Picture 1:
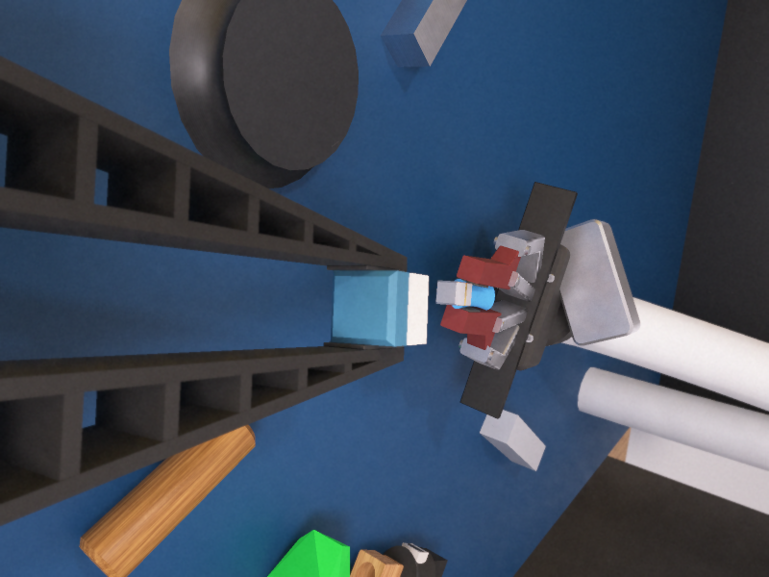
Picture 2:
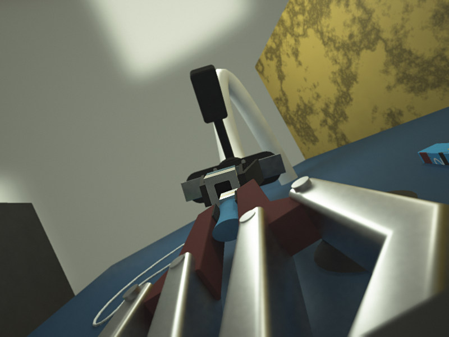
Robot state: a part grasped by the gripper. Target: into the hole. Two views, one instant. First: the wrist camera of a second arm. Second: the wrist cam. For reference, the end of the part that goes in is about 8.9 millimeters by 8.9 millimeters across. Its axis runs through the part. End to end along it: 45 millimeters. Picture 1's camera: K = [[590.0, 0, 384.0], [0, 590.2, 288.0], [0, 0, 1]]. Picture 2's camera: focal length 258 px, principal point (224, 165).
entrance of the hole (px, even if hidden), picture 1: (397, 308)
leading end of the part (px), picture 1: (446, 292)
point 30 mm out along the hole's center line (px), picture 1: (432, 309)
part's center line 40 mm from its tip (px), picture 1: (482, 296)
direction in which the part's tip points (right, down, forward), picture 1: [-0.49, -0.04, -0.87]
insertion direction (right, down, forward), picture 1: [-0.45, -0.05, -0.89]
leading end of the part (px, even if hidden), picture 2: (232, 198)
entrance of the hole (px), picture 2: (223, 189)
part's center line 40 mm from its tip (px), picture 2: (230, 224)
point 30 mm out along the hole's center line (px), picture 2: (221, 202)
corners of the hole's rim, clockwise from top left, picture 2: (214, 184), (229, 180), (233, 195), (218, 199)
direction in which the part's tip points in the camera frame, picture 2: [0.05, -0.09, 0.99]
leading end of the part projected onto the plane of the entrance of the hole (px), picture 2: (232, 183)
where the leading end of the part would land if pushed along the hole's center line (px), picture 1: (403, 287)
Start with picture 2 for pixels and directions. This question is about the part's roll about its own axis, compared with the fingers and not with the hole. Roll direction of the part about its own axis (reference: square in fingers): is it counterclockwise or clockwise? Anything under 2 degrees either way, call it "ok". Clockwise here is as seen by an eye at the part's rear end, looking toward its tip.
clockwise
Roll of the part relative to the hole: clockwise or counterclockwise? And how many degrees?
counterclockwise, 3 degrees
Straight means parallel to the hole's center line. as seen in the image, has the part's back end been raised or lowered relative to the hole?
it's been raised.
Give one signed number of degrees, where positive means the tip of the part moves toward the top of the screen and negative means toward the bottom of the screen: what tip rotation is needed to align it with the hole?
2
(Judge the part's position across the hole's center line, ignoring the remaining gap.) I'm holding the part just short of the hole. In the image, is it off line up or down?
up
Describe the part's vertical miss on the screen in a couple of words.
Too far up
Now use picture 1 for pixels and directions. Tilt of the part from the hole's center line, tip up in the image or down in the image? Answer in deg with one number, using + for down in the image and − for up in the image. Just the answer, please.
0
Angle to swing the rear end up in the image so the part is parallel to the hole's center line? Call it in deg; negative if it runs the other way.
0
